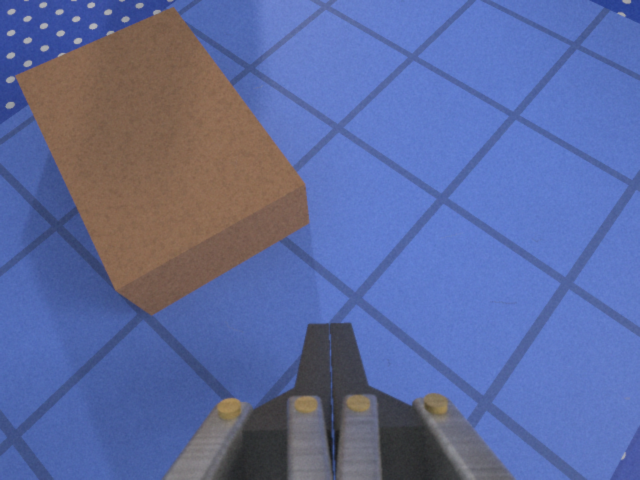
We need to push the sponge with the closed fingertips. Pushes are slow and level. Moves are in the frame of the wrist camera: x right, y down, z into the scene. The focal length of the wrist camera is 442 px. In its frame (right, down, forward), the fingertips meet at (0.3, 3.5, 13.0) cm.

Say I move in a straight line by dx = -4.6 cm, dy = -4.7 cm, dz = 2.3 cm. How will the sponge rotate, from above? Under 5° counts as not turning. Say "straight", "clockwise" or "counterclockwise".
straight

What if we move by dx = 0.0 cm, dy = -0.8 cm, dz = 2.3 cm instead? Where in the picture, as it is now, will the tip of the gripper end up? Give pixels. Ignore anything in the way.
(329, 318)

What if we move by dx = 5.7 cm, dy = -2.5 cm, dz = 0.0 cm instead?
(524, 274)

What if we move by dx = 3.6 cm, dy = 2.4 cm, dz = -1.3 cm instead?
(469, 462)

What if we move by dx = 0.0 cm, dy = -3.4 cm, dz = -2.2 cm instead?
(332, 246)
